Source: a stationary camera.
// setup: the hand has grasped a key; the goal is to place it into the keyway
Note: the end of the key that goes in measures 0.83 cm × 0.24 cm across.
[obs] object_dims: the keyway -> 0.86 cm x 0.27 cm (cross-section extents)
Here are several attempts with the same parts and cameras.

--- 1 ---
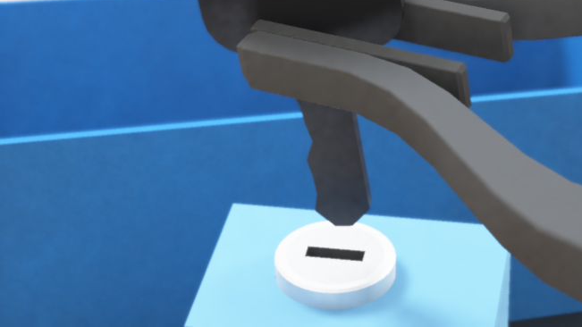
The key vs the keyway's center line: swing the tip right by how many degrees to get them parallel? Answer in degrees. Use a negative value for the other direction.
-7.8
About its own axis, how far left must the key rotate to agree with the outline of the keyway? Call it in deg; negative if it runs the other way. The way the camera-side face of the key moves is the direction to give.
+1.4
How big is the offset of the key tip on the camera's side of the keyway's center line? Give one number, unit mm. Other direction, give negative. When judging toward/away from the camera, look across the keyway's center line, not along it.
+0.9
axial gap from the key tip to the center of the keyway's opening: 6.5 mm

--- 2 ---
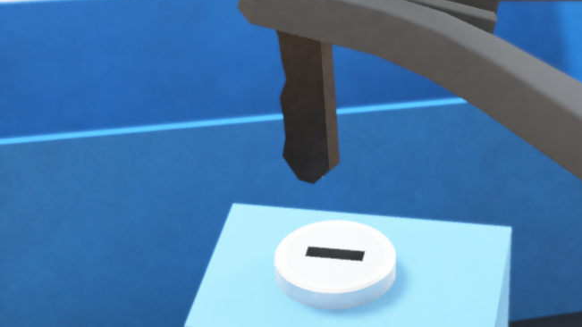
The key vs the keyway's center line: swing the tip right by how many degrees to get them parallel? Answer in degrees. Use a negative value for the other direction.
-2.2
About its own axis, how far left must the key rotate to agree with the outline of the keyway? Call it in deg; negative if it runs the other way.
-25.0
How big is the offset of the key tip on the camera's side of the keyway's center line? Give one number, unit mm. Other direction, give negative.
+7.6
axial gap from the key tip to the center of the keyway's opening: 18.5 mm

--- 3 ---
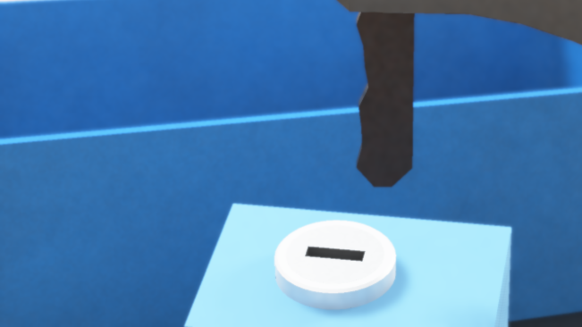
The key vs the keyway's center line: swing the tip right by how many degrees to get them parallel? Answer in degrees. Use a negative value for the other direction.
+0.8
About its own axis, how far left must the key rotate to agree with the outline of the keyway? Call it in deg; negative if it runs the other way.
+8.7
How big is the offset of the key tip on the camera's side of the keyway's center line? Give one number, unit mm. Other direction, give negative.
+1.1
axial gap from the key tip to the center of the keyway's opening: 13.0 mm

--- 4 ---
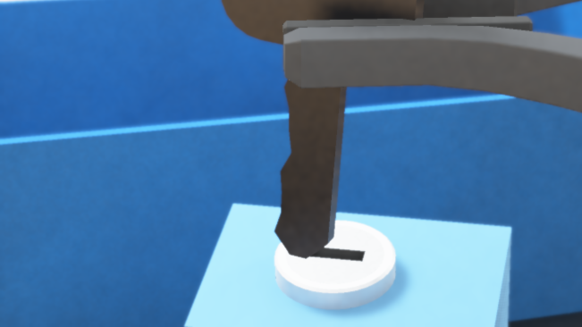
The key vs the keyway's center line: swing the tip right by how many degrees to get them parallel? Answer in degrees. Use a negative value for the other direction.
+5.5
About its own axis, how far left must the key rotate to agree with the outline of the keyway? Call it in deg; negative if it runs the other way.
-11.3
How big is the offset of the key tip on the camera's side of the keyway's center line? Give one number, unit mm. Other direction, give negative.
+12.3
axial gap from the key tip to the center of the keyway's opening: 9.3 mm

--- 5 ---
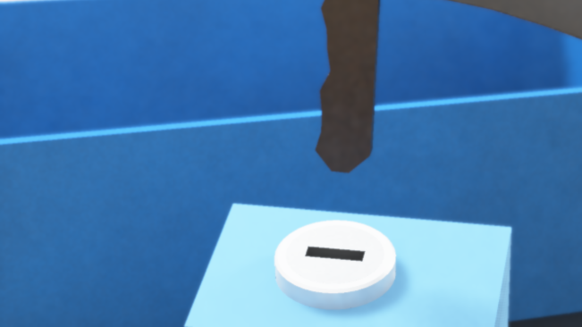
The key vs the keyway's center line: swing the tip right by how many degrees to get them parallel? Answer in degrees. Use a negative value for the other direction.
+3.5
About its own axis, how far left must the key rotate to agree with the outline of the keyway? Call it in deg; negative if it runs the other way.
+0.2
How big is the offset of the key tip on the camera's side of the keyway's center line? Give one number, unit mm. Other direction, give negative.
-2.6
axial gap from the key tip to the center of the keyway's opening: 13.1 mm

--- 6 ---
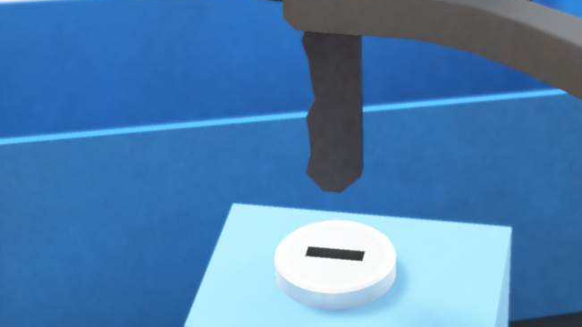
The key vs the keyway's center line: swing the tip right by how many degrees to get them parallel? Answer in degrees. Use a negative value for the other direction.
0.0
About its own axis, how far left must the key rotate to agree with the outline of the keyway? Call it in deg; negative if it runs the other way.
0.0
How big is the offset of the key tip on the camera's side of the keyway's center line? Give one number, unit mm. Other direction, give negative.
0.0
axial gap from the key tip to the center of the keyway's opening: 11.7 mm

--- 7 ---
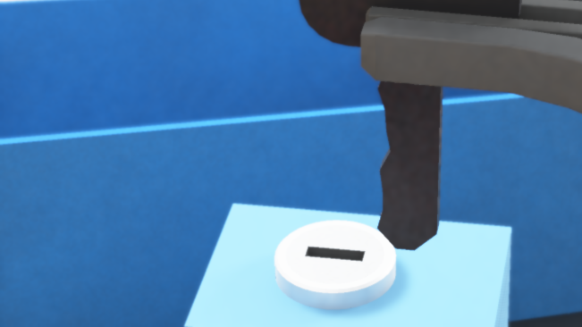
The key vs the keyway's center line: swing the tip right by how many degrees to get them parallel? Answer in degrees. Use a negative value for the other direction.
+0.6
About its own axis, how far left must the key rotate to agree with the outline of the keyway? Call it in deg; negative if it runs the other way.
-0.3
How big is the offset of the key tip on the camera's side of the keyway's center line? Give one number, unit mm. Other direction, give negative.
+20.6
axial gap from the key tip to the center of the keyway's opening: 16.4 mm

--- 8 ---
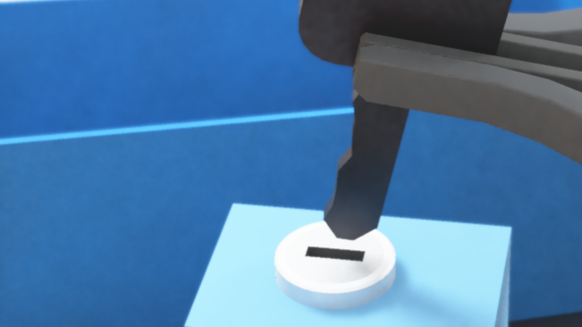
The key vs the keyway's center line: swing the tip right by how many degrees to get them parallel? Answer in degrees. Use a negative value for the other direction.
+12.0
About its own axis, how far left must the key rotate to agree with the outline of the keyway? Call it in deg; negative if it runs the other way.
+10.2
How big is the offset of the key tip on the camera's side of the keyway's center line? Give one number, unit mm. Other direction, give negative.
-0.6
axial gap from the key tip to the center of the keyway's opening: 3.1 mm
